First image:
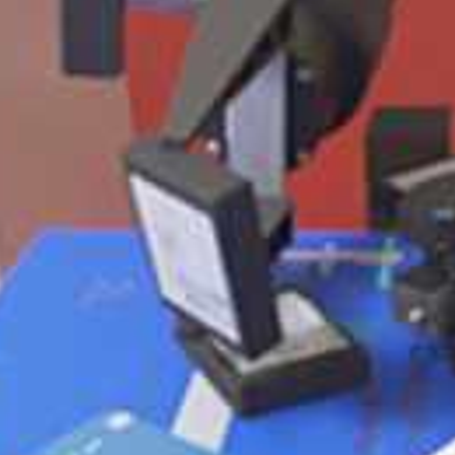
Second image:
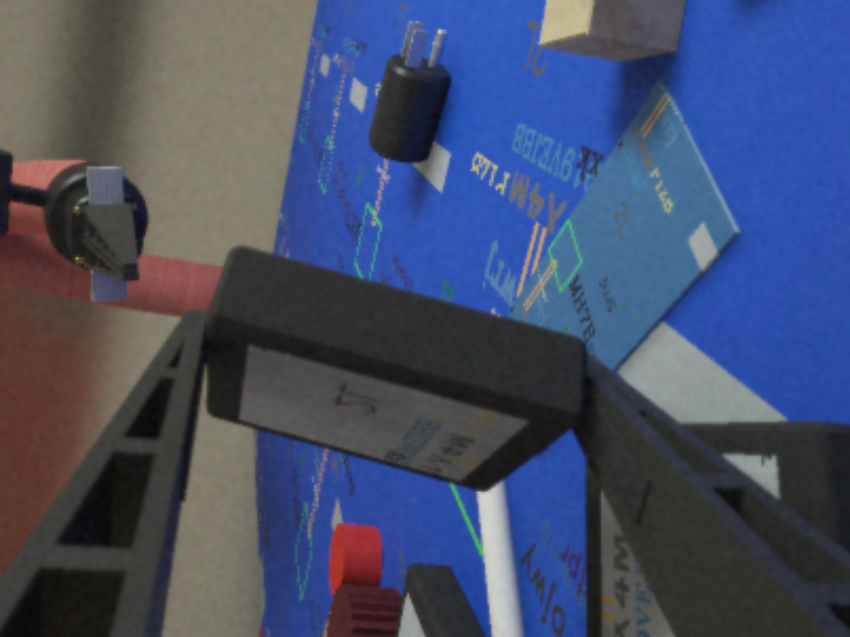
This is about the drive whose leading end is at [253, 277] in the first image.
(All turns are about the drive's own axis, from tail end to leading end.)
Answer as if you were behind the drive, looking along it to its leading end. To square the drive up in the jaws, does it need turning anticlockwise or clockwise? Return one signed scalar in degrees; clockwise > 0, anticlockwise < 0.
-12
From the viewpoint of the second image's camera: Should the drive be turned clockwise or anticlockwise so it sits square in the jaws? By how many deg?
Anticlockwise, 12°
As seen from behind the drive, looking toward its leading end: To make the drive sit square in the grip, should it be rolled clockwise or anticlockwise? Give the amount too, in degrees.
Anticlockwise, 12°
